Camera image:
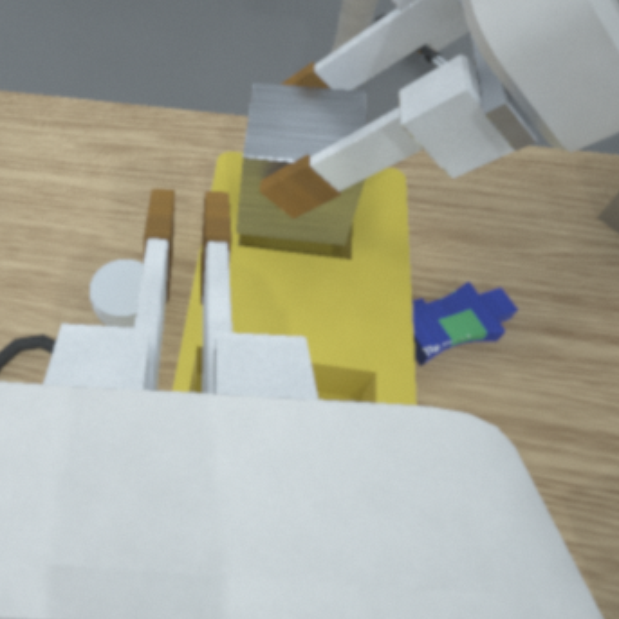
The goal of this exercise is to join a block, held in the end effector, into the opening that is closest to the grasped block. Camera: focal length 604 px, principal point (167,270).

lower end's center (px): (292,201)
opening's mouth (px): (297,209)
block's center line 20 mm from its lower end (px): (298,165)
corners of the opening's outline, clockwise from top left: (249,165), (353,176), (351,260), (237,245)
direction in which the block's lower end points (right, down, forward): [0.03, 0.61, 0.79]
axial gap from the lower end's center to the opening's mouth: 4 mm
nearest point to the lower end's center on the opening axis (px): (298,204)
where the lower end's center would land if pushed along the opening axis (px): (291,206)
